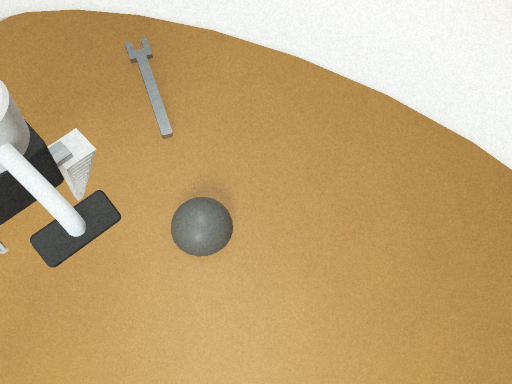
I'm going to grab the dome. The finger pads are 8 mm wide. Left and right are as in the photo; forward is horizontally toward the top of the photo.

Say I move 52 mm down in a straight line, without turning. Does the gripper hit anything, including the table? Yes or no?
No
